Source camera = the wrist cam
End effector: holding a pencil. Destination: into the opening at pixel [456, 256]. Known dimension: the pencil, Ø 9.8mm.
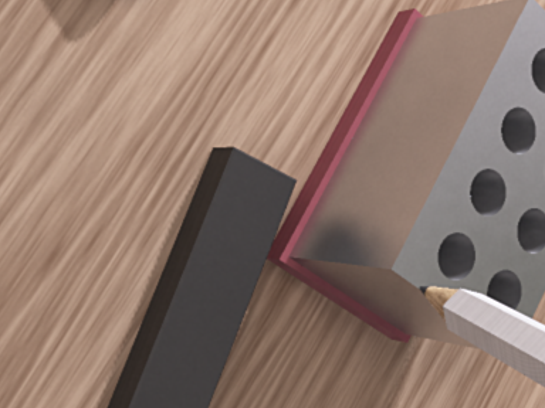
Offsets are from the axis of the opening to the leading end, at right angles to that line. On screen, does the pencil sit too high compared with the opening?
No
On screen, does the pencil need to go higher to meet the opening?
Yes
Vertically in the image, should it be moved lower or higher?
Higher
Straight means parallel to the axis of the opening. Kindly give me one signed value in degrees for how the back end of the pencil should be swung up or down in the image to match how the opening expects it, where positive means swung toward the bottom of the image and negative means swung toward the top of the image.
-9°
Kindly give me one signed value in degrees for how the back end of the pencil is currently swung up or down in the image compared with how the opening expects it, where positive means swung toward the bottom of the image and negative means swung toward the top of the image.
+9°
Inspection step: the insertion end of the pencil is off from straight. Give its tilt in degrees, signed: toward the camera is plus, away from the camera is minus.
-12°
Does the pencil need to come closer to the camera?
No.
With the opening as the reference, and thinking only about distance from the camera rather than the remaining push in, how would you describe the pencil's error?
Closer to the camera than the target
